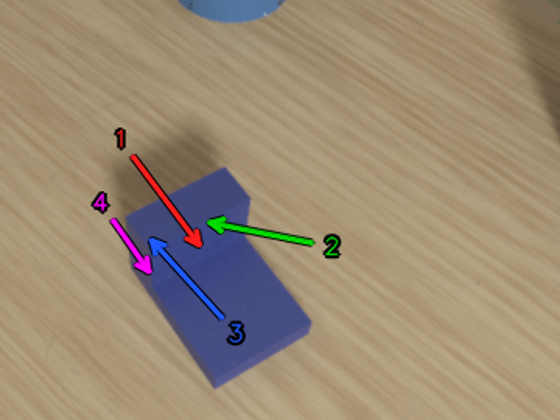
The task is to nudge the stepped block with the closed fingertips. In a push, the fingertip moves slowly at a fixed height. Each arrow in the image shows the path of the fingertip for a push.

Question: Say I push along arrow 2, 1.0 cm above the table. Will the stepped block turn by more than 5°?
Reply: Yes
